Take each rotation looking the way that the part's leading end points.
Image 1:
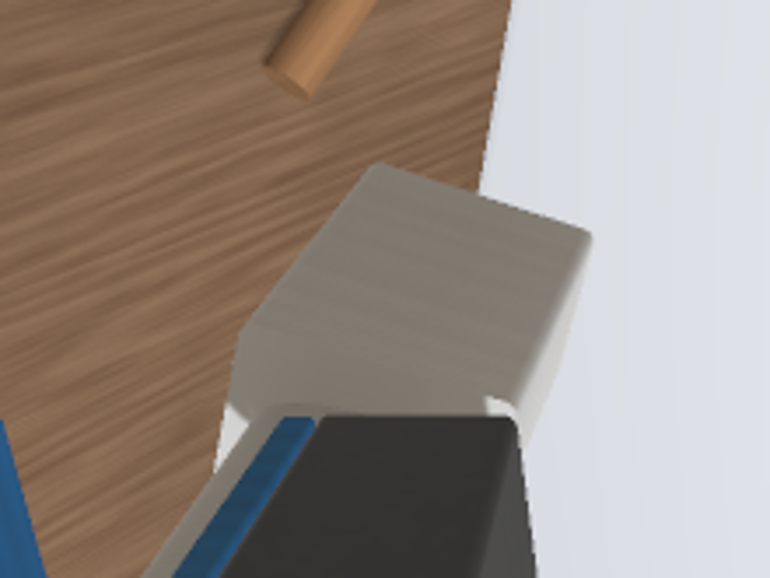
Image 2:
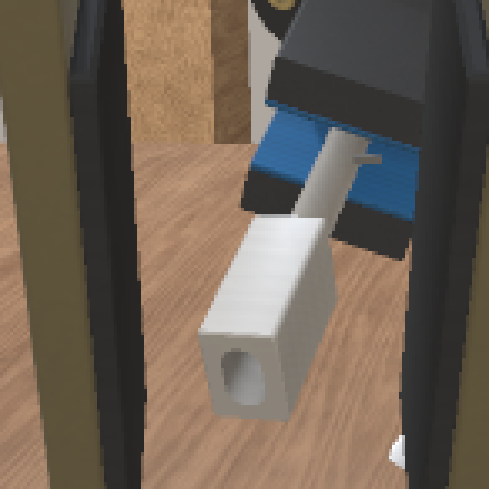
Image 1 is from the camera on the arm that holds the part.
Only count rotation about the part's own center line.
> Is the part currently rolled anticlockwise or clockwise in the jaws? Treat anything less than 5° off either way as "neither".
clockwise
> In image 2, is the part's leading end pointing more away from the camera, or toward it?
toward
